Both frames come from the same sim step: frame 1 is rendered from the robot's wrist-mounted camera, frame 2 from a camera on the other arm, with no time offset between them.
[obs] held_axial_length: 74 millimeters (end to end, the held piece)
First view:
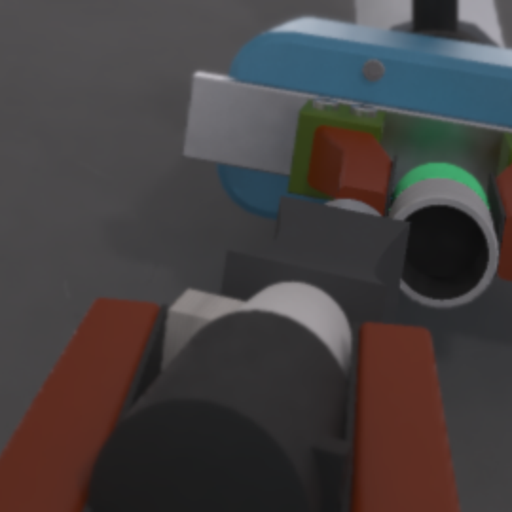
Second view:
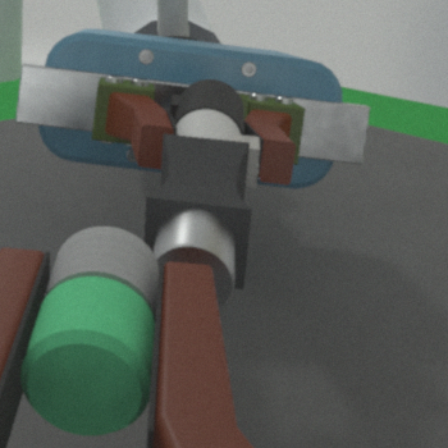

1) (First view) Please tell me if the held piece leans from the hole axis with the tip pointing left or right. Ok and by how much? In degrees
4.2 degrees right
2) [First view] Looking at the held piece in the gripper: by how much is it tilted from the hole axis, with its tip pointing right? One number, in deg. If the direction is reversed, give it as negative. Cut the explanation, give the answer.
4.2
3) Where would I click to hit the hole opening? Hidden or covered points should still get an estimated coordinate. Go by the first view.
x=440, y=252
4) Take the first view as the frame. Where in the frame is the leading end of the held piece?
x=347, y=244
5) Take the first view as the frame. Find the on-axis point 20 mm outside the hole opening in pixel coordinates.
x=441, y=298
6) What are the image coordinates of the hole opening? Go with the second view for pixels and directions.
x=107, y=270
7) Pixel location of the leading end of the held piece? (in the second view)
x=191, y=281
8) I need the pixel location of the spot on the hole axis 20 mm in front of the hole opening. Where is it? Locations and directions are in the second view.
x=119, y=206
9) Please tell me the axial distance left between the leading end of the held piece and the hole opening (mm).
0.7
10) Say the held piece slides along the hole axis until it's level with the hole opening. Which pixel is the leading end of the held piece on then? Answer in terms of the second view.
x=191, y=284
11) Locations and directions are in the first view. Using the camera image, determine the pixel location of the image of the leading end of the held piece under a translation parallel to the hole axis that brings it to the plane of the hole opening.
x=348, y=243
